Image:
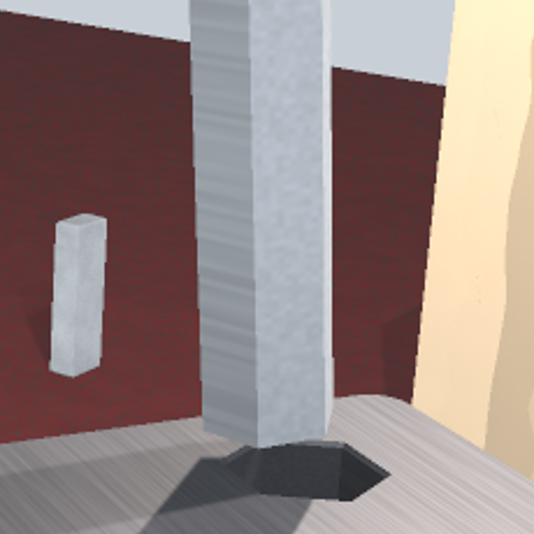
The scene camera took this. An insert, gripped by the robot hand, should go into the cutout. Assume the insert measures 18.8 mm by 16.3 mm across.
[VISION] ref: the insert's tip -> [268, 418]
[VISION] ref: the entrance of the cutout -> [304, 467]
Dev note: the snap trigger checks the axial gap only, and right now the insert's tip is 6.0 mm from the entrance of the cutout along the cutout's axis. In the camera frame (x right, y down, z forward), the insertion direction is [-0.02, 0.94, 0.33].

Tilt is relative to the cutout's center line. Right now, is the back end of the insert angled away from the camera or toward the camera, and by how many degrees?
Toward the camera, 3 degrees

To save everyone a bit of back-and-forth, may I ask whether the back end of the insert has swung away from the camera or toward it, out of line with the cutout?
Toward

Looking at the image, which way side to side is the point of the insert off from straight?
Right

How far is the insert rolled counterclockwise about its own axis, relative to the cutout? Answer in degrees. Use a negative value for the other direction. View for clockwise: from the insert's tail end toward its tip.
22

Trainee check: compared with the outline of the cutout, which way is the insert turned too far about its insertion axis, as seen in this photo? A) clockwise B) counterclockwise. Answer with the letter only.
B

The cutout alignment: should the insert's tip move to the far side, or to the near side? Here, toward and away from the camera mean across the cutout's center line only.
Near side

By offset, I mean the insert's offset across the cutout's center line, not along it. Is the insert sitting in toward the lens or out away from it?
out
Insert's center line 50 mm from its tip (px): [261, 58]
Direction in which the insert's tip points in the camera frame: [0.07, 0.93, 0.37]
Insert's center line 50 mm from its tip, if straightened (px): [298, 54]
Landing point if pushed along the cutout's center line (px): [265, 459]
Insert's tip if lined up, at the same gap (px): [308, 426]
